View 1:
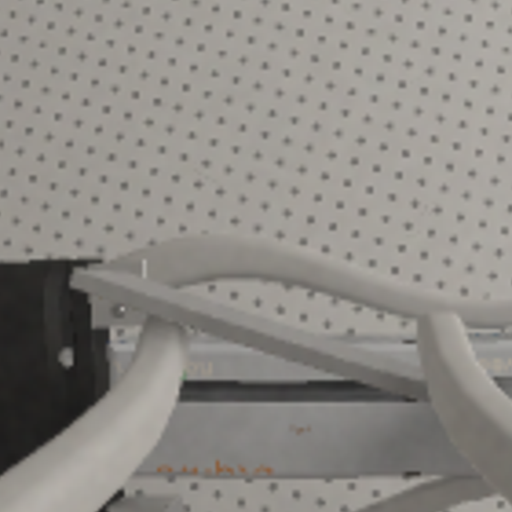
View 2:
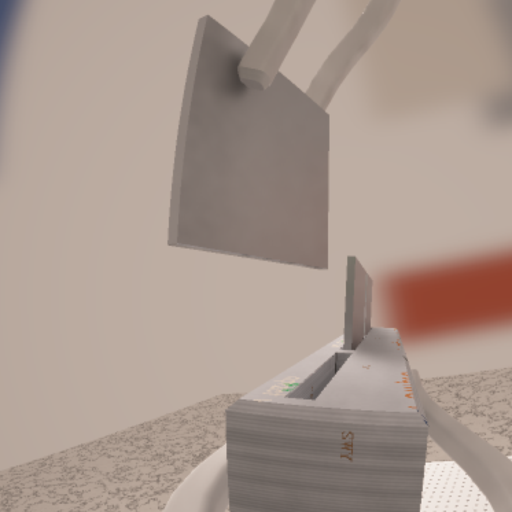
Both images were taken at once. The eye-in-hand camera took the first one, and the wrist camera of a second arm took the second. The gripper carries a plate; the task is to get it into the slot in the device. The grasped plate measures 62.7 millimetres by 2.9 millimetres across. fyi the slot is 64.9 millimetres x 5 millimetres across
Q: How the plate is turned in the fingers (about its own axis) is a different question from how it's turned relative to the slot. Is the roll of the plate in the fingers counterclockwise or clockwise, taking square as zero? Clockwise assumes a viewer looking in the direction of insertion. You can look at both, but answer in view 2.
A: Clockwise
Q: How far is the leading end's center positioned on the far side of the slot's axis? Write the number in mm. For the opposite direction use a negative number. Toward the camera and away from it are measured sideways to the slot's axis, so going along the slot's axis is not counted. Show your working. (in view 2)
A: Leading end at [266, 260], slot at [329, 368]
Gap along the axis ≈ 26.0 mm
Pushed straight in, it lands at [262, 363]
Its miss has a component of 2.4 px away from the camera
Scale that way ≈ 0.65 px/mm
Offset = 2.4 / 0.65 = 3.7 mm
Final answer: +3.7
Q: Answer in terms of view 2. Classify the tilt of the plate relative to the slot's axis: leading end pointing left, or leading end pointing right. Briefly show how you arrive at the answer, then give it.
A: Leading end at [266, 260]
50 mm back along its center line: [275, 85]
If it were straight, that would be at [283, 84]
The difference has a component of 8.0 px left
At about 3.53 px/mm, that's 8.0 / 3.53 = 2.3 mm
Its tail end leans asin(2.3 / 50) = 3° that way, so its leading end points right
Final answer: Right
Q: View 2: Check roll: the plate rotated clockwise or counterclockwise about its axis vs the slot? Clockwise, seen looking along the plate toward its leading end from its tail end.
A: Clockwise
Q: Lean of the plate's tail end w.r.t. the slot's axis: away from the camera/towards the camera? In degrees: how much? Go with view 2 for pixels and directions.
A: Away, 1°
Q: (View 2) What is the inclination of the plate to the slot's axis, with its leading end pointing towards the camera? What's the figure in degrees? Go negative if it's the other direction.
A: +1
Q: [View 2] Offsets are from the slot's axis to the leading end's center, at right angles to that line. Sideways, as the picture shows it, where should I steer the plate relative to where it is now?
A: Further right
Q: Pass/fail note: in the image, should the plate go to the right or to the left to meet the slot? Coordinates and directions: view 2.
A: To the right
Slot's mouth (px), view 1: [275, 392]
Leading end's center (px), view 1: [273, 327]
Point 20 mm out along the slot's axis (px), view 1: [274, 406]
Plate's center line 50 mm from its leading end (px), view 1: [267, 341]
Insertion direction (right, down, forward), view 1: [0.03, 0.11, 0.99]
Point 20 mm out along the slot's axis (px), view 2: [332, 286]
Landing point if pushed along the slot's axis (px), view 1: [274, 317]
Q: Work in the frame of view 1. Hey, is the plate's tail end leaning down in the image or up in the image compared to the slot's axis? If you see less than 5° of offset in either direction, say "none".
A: none
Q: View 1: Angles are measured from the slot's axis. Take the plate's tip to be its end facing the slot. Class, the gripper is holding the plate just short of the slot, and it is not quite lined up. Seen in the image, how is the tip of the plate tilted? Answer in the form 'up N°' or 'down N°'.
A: down 3°
